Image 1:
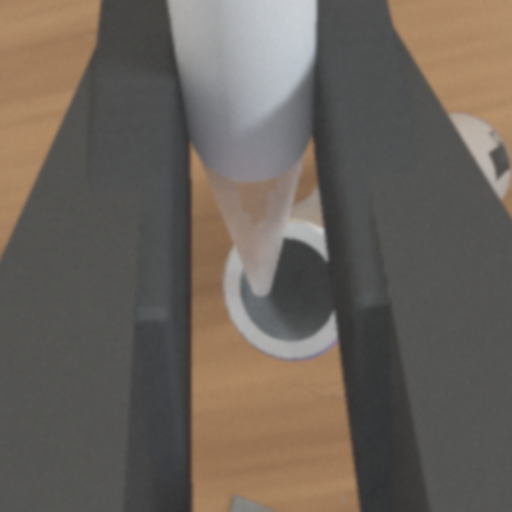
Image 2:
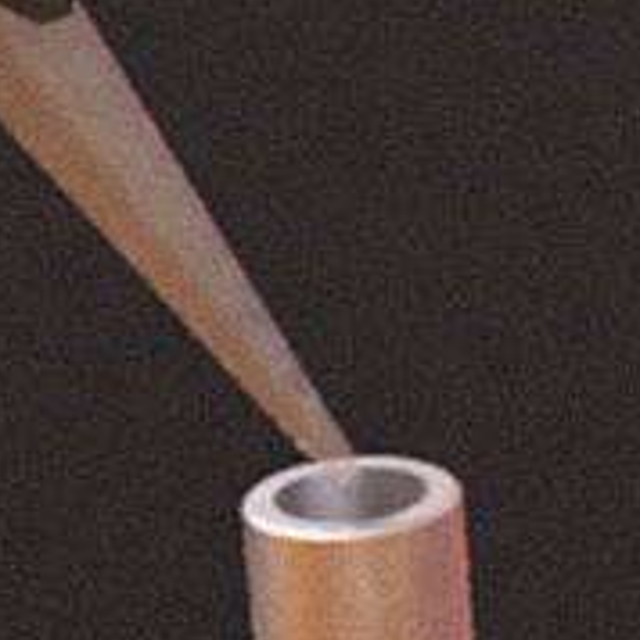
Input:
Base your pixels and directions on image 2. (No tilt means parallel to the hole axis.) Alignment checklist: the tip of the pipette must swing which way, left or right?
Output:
left

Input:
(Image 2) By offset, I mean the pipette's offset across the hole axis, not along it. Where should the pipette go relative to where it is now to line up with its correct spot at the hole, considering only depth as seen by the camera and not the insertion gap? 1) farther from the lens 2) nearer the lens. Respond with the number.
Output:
1

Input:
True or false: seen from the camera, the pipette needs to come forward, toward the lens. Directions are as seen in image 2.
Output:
False

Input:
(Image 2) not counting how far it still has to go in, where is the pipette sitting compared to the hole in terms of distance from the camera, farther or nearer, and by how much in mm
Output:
nearer, 3 mm

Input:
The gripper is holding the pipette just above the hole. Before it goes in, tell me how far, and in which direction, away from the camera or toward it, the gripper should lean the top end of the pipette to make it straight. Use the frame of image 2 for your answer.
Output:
6.8 degrees, toward the camera
